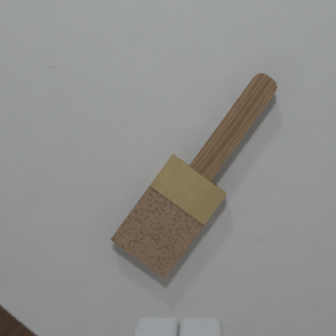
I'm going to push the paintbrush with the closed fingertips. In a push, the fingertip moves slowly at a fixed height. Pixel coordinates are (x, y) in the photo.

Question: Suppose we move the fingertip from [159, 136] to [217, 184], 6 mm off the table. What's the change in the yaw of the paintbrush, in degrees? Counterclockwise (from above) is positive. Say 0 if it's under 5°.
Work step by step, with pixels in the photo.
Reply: In the photo, it goes mostly right.
The center of mass is at [193, 182].
The push's line passes above the center of mass.
Pushing right, above the center of mass, turns it clockwise.
Answer: -20
